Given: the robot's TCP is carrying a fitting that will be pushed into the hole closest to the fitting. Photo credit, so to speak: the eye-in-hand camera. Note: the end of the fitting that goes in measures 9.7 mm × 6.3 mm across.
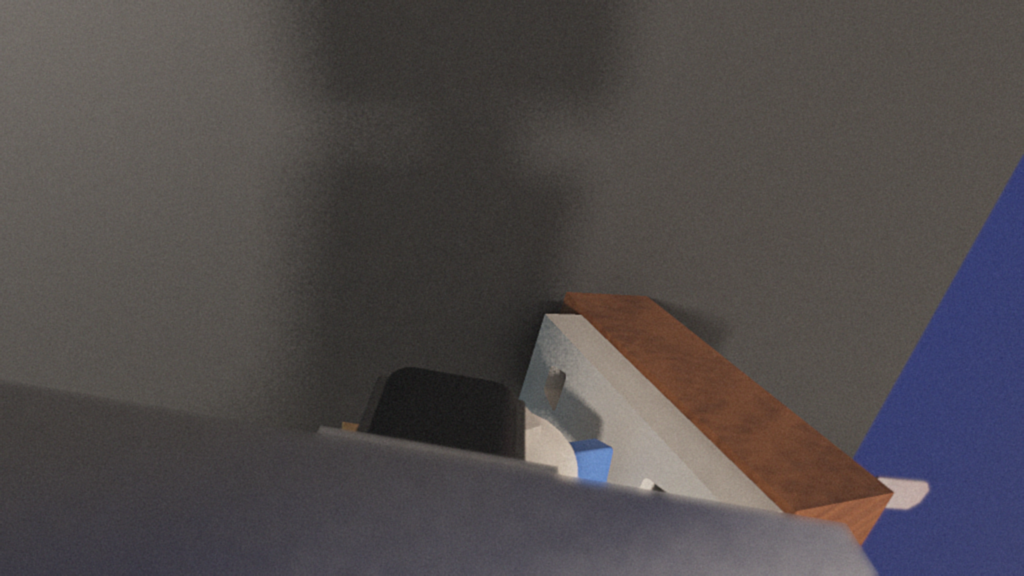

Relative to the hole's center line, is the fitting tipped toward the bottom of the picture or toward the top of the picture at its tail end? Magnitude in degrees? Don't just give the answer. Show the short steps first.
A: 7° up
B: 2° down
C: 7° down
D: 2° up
Tip at (600, 461)
10 mm back along its center line: (556, 468)
If it were straight, that would be at (557, 465)
The difference has a component of 2.4 px toward the bottom of the picture
At about 5.58 px/mm, that's 2.4 / 5.58 = 0.4 mm
Its tail end leans asin(0.4 / 10) = 2° that way, so its tip points toward the top of the picture
Answer: B
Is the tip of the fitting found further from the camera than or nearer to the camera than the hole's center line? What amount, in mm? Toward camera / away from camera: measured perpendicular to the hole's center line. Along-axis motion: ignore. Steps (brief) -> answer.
Tip at (600, 461), hole at (649, 504)
Gap along the axis ≈ 4.2 mm
Pushed straight in, it lands at (617, 459)
Its miss has a component of 23.1 px further from the camera
Scale that way ≈ 3.29 px/mm
Offset = 23.1 / 3.29 = 7.0 mm
Answer: 7.0 mm further
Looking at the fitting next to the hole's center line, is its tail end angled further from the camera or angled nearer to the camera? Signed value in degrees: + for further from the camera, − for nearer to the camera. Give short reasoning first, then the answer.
If it were straight, the fitting would be seen about 54° from end-on
It's seen about 57° from end-on
Its tail end leans 57 - 54 = 3° further from the camera, so its tip points nearer to the camera
Answer: 3
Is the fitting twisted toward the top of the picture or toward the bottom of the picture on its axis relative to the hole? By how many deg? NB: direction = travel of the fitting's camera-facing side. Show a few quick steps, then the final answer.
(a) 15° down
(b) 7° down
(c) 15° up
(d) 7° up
Across its tip, its midline runs from (596, 480) to (604, 440)
Matched to the hole, that would run from (594, 478) to (606, 442)
So it's rolled about 7° toward the top of the picture
Answer: d
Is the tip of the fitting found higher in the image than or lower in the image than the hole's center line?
Higher
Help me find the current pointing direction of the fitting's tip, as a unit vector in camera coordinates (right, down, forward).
[0.89, -0.01, 0.45]
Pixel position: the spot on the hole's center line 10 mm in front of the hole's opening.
(605, 511)
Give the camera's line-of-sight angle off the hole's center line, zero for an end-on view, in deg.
51
